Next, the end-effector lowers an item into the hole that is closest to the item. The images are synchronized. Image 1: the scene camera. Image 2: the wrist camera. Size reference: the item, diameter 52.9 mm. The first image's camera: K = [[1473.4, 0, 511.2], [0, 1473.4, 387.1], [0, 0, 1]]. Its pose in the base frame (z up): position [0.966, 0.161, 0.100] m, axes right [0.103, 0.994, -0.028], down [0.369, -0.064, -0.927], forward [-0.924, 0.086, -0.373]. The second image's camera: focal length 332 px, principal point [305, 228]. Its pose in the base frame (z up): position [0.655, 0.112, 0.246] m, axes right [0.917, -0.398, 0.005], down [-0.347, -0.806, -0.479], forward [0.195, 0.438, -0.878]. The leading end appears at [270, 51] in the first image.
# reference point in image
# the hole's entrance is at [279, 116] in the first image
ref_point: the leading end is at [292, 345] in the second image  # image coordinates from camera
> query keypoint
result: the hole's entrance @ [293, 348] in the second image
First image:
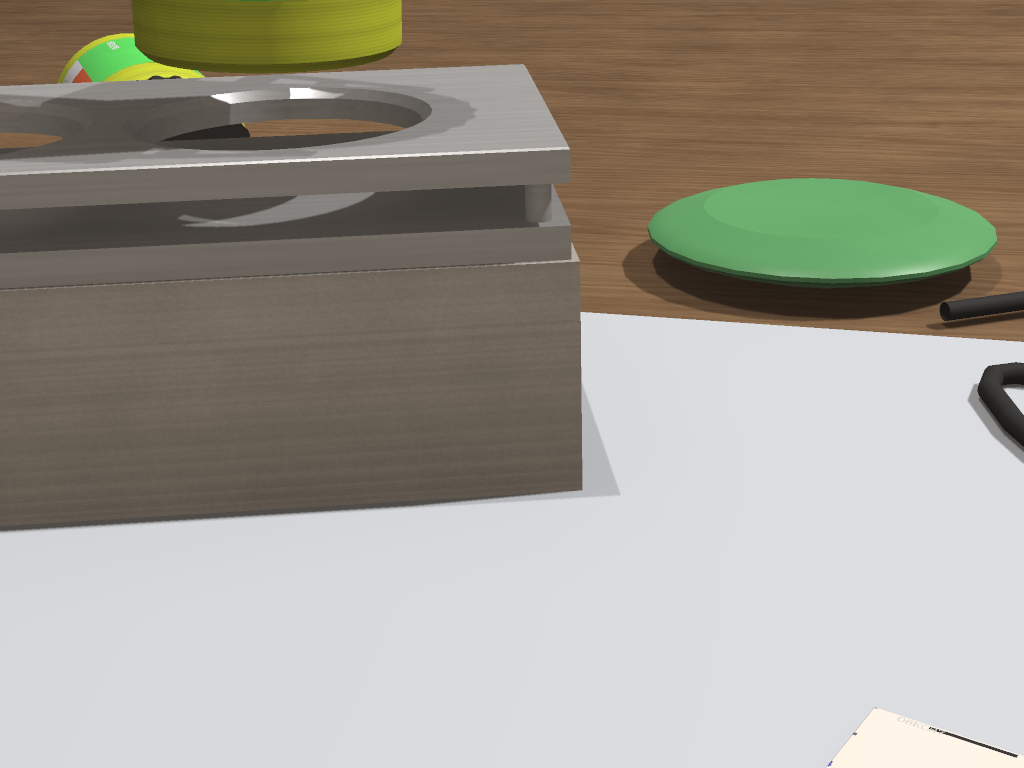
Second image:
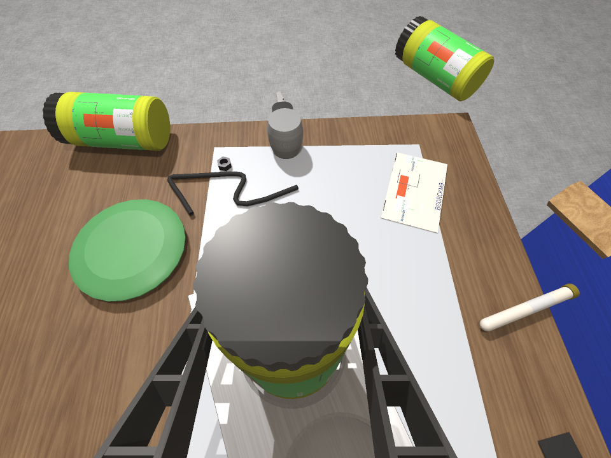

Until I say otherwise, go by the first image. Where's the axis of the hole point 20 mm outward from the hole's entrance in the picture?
[270, 16]
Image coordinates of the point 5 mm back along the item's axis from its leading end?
[269, 26]
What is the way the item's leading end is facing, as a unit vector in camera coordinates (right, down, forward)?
[-0.01, 0.93, 0.38]
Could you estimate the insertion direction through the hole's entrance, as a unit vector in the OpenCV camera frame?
[0.03, 0.93, 0.37]
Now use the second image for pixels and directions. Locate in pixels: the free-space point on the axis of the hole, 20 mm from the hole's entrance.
[292, 342]
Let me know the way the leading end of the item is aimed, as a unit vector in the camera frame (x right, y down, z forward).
[0.00, 0.51, 0.86]
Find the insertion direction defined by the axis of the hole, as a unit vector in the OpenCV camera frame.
[-0.01, 0.48, 0.88]
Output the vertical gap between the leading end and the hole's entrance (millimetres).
13.1 mm
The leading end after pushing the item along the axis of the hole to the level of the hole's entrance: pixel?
[293, 349]
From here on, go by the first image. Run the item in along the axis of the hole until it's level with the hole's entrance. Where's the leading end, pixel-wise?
[276, 116]
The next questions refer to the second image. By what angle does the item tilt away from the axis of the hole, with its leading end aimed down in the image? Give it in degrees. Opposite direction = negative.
2
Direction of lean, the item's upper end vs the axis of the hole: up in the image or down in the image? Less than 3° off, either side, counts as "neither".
neither
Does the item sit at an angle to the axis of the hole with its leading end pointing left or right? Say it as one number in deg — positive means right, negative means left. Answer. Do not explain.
0
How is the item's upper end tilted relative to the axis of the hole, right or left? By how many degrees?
0°
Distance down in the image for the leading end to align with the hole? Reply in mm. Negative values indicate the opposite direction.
-0.6
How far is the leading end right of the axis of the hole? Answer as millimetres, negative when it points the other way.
0.0
